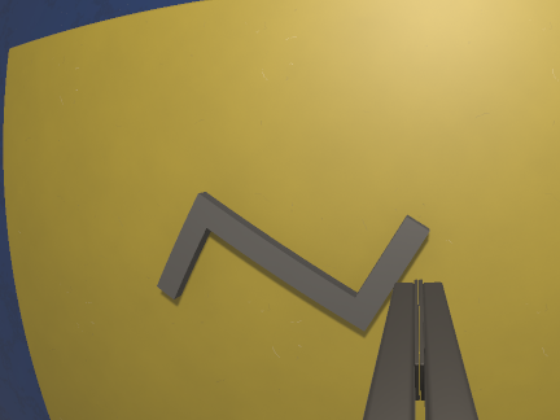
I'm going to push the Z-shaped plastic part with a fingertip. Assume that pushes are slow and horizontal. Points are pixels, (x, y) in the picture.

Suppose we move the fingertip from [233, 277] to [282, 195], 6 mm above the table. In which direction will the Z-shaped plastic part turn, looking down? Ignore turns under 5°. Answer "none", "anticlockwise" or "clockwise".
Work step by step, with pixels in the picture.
In the picture, it goes mostly up.
The center of mass is at [280, 260].
The push's line passes left of the center of mass.
Pushing up, left of the center of mass, turns it clockwise.
Answer: clockwise
